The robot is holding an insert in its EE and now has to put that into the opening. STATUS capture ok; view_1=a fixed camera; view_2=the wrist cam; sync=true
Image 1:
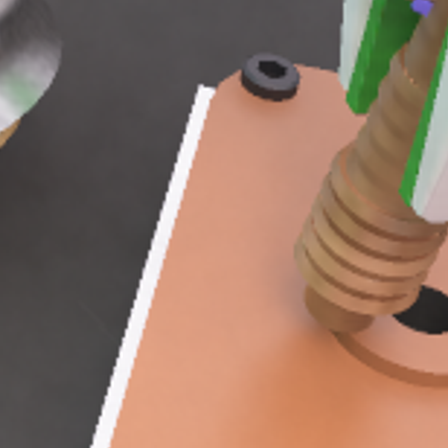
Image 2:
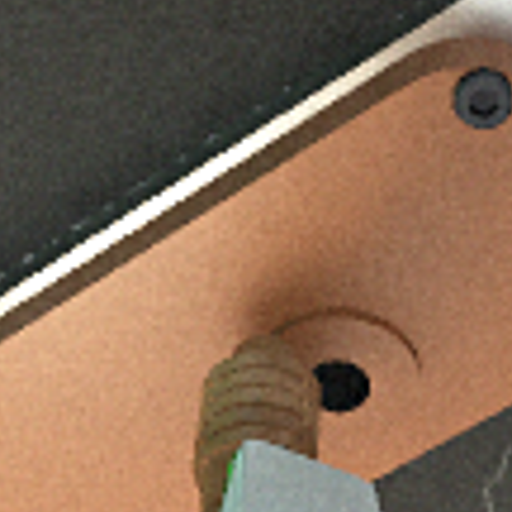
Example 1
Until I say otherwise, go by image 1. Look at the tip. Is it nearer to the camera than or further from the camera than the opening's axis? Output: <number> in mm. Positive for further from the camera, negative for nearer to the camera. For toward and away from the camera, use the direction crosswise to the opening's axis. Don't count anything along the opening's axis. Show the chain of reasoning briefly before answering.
Image 1: tip at (338, 307), opening at (424, 309)
Image 2: tip at (264, 358), opening at (337, 386)
Let g be the gap along the axis, d the offset away from image 1's camera, and s the offset to the right in image 1
s ≈ -8.1 mm
In image 1 it looks -2.4 mm out along the axis: 0.79 g + 0.61 d + 0.01 s = -2.4
In image 2 it looks -2.6 mm out along the axis: 0.63 g - 0.46 d + 0.63 s = -2.6
Solving: g = 0.6 mm, d = -4.6 mm
Answer: -4.6

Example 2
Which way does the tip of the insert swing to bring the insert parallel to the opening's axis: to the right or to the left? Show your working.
Tip at (338, 307)
10 mm back along its center line: (372, 235)
If it were straight, that would be at (361, 229)
The difference has a component of 12.3 px to the right
At about 10.43 px/mm, that's 12.3 / 10.43 = 1.2 mm
Its rear end leans asin(1.2 / 10) = 7° that way, so its tip points to the left
Answer: Right
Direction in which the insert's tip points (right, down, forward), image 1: [-0.42, 0.66, 0.62]
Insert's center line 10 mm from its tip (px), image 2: (259, 424)
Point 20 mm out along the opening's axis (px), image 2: (327, 511)
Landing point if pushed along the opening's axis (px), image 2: (265, 355)
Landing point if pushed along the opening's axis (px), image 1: (337, 311)
